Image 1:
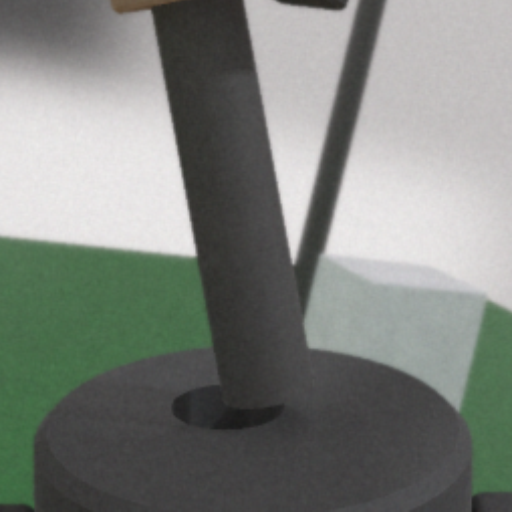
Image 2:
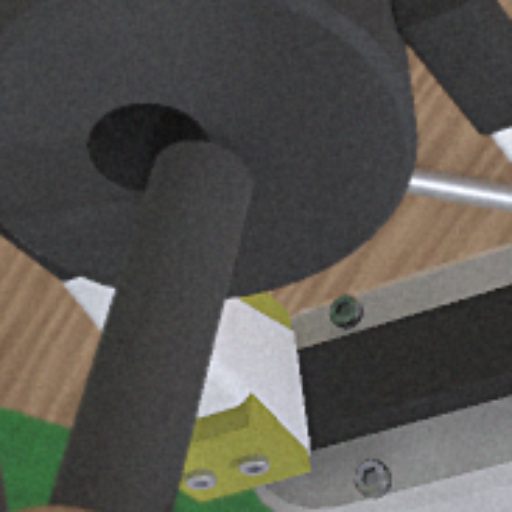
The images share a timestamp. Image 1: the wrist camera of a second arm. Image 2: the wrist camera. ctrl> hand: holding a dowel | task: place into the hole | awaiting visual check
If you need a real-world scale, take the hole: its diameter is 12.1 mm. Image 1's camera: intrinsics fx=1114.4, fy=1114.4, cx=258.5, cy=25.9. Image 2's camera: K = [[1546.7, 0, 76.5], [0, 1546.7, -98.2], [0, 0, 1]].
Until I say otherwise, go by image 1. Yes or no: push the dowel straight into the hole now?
No. Swing the dowel's rear end 10 deg right and 4 deg toward the camera, pivoting on its tip. Shift the dowel 4.3 mm left and 3.3 mm away from the camera. Then guide it straight in.
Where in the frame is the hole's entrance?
(227, 405)
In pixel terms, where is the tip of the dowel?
(268, 390)
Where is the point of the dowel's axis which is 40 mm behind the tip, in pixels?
(198, 11)
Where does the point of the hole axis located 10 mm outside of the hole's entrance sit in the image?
(227, 313)
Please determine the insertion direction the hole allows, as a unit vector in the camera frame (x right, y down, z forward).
[0.00, 1.00, 0.06]
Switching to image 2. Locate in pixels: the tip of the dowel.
(203, 176)
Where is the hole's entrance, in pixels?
(148, 148)
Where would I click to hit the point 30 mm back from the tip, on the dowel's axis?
(128, 444)
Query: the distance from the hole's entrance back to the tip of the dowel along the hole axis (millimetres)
2.9 mm
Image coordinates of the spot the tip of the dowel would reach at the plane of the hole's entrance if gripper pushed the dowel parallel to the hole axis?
(203, 155)
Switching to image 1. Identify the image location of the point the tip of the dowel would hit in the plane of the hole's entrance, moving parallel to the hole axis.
(268, 418)
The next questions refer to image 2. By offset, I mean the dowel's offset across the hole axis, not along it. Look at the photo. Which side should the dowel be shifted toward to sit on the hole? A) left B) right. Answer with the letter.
A
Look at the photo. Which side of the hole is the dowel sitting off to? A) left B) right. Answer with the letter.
B
